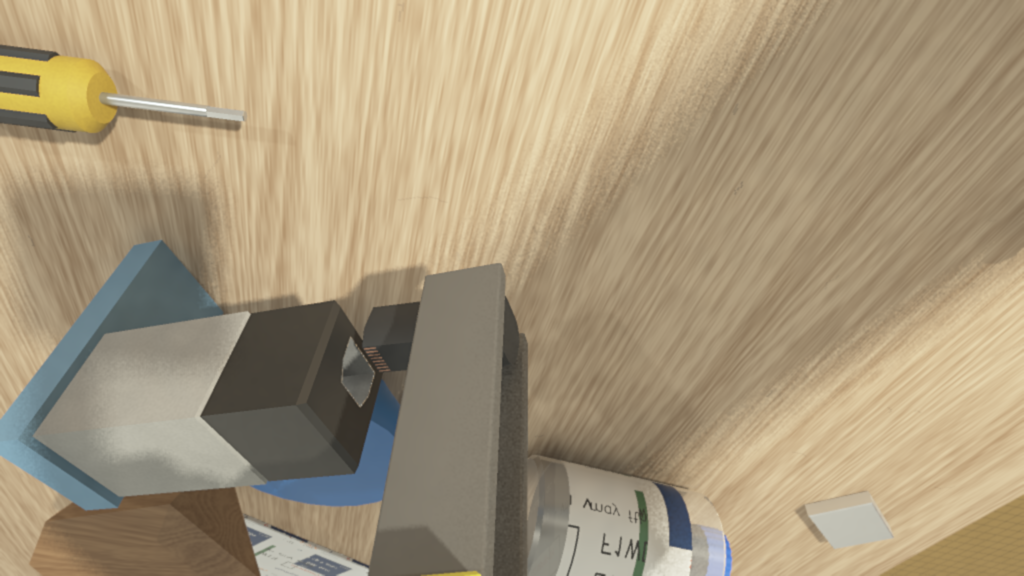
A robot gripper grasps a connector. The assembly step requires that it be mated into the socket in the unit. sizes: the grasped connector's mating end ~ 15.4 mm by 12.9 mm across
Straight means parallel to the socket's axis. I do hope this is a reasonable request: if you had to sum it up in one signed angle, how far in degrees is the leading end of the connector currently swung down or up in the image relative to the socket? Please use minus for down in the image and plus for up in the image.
+2°
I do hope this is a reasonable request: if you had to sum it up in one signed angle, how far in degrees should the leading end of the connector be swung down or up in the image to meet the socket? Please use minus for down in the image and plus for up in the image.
-2°
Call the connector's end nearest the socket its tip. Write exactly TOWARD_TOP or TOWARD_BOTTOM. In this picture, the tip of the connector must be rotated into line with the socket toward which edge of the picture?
TOWARD_BOTTOM
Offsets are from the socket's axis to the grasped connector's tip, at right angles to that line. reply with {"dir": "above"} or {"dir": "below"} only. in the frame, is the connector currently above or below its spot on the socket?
{"dir": "above"}
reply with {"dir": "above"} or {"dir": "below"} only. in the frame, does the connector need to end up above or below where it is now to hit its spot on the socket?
{"dir": "below"}
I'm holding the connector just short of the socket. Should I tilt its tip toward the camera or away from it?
Toward the camera.
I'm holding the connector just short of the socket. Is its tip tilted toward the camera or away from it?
Away from the camera.
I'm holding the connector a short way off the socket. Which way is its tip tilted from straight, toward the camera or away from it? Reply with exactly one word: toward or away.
away
